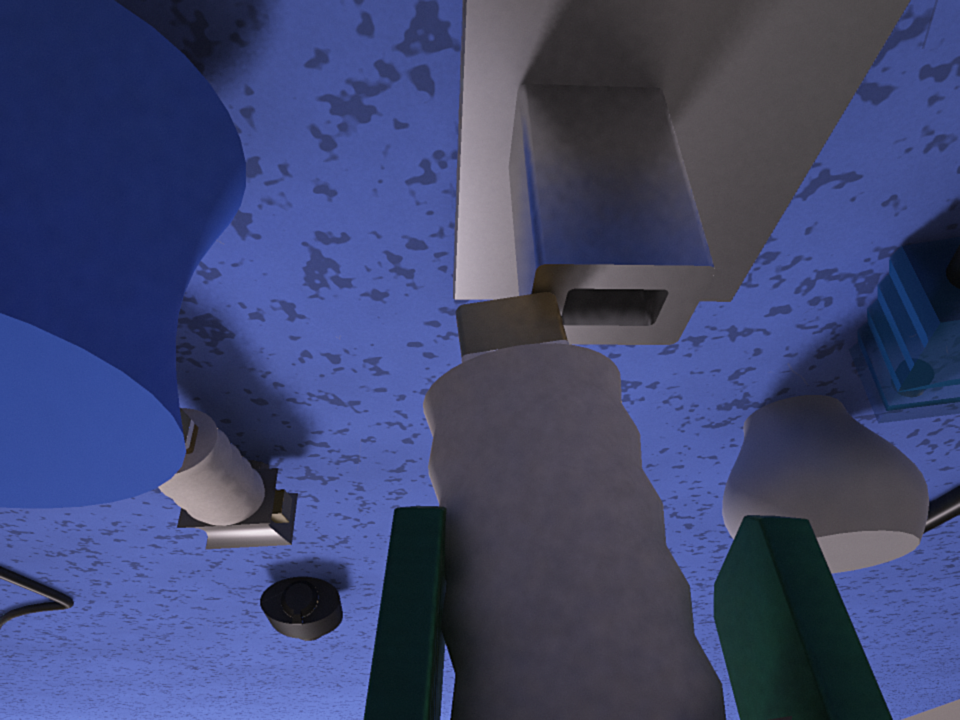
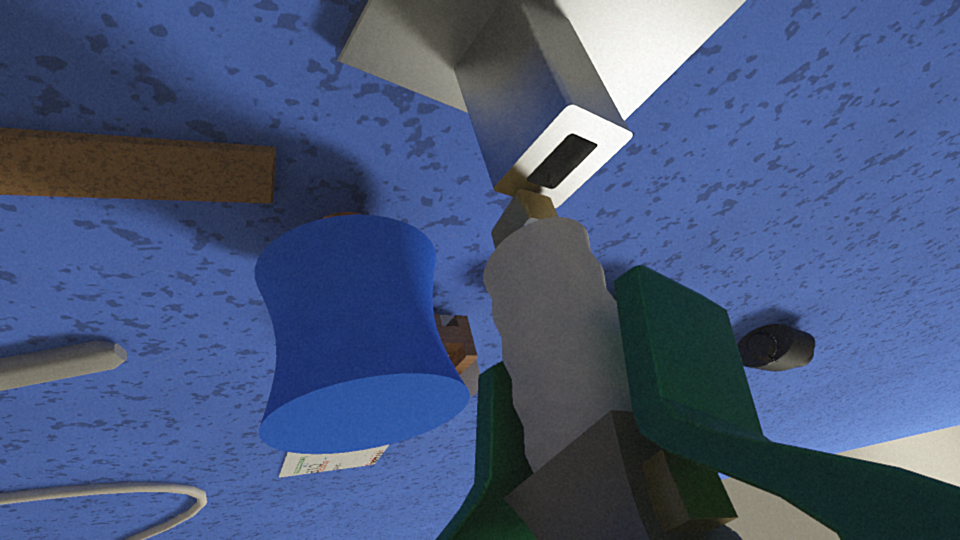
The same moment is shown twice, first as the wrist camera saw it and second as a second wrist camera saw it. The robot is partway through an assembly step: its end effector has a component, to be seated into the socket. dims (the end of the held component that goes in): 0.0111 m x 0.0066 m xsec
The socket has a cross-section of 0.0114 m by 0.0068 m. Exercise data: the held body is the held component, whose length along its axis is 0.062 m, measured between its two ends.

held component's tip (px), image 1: (506, 317)
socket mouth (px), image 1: (612, 308)
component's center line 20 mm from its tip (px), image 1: (537, 471)
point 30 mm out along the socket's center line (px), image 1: (659, 574)
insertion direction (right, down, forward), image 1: [-0.03, -0.84, 0.54]
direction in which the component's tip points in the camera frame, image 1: [-0.12, -0.76, 0.64]
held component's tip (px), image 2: (519, 214)
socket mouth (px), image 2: (561, 162)
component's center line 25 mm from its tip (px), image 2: (558, 332)
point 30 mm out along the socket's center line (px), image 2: (632, 326)
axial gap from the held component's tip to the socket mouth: 1.0 mm
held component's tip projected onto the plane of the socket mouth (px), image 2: (518, 210)
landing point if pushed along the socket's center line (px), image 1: (505, 310)
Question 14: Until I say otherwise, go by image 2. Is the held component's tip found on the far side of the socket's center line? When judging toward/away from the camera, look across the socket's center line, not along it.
yes
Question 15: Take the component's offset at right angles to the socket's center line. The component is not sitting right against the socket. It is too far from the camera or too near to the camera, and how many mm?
Too far from the camera, by 7.6 mm.
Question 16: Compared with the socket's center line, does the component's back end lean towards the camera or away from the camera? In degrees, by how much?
9° towards
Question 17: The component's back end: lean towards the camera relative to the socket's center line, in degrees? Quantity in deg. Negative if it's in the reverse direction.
+9
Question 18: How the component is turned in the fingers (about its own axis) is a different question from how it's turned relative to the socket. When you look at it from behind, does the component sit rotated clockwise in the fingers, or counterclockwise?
counterclockwise
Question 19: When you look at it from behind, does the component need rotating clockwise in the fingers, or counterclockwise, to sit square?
clockwise
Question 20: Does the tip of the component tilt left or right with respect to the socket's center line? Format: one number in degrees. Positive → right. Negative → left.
0
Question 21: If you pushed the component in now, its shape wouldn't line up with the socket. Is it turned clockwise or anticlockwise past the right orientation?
It's turned anticlockwise past it.
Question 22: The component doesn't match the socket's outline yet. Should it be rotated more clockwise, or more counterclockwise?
It should be rotated more clockwise.
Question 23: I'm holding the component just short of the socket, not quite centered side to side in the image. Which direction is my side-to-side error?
Leftward.
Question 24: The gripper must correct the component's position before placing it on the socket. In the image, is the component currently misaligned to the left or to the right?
To the left
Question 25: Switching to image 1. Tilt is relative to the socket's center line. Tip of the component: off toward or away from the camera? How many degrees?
Away, 6°
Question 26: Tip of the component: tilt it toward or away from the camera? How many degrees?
Toward, 6°
